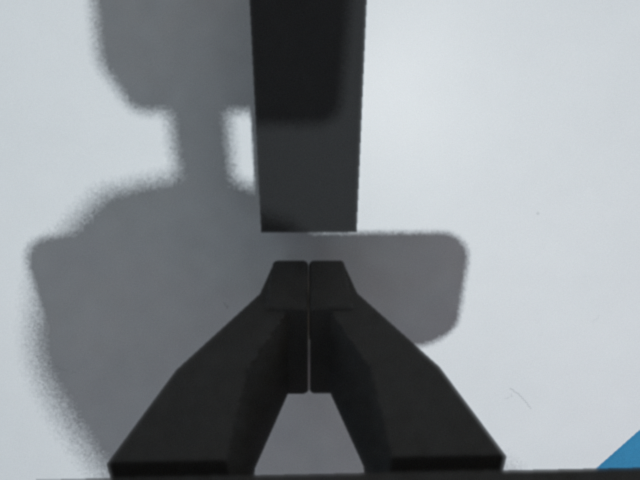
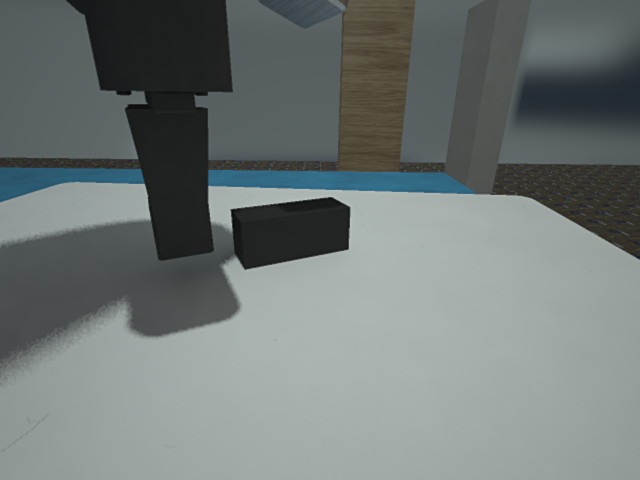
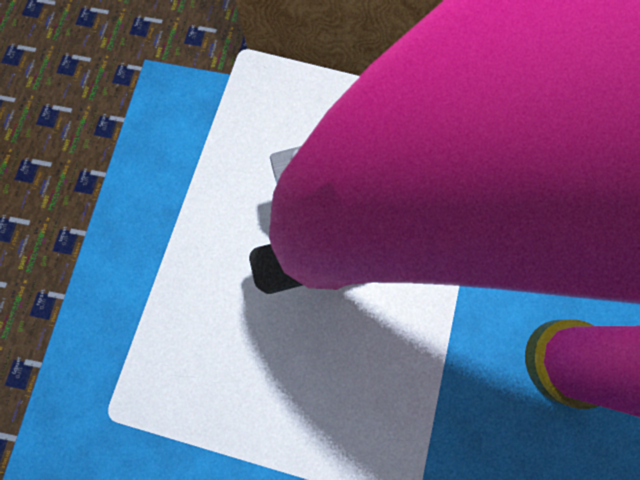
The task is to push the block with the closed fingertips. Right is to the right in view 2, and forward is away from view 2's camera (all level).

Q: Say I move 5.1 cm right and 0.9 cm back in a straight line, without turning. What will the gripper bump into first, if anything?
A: The block
